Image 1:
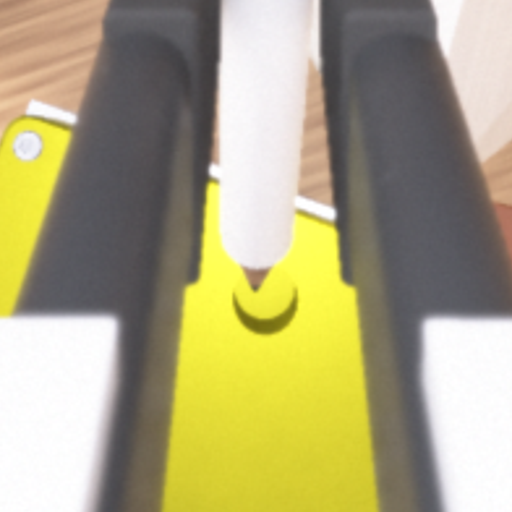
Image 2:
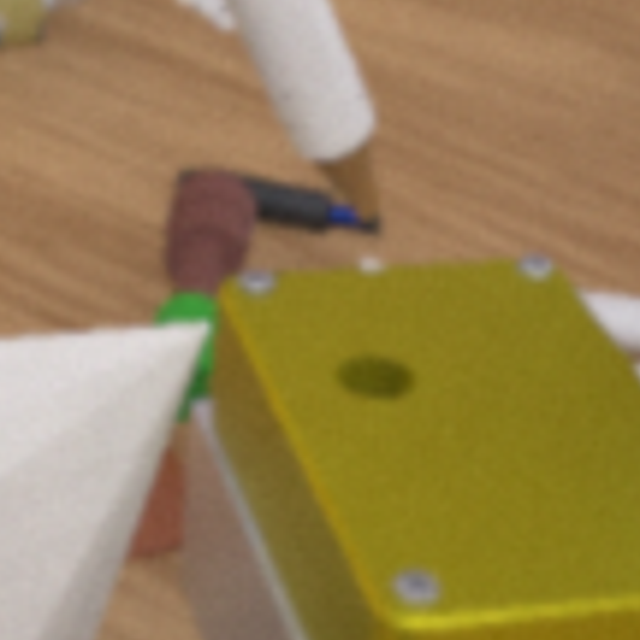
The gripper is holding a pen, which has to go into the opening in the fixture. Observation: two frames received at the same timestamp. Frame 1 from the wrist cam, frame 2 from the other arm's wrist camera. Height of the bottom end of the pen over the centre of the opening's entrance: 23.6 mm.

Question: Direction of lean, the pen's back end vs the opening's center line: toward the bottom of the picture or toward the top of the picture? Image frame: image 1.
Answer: up
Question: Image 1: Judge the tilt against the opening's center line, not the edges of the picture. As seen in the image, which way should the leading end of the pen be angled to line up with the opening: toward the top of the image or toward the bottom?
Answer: top
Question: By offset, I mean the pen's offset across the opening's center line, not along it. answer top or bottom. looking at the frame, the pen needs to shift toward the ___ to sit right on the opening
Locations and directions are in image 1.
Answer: bottom
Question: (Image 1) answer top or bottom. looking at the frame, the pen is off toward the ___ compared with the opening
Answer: top
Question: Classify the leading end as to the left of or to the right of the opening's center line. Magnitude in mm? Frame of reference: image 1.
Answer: 2 mm left
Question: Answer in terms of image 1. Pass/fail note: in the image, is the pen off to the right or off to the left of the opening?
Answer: Off to the left
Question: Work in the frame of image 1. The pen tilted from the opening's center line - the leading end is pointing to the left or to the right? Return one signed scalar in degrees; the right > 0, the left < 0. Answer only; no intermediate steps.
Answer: -1
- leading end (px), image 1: [255, 289]
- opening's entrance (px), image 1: [265, 299]
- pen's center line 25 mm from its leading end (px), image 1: [258, 212]
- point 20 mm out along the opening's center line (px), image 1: [266, 315]
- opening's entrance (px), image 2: [375, 377]
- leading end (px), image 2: [379, 235]
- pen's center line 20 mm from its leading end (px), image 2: [329, 121]
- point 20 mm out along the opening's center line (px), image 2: [393, 248]
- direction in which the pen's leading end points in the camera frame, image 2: [0.37, 0.53, 0.76]
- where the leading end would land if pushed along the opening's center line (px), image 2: [359, 390]
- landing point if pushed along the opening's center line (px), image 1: [255, 273]
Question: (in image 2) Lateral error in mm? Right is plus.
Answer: -2 mm
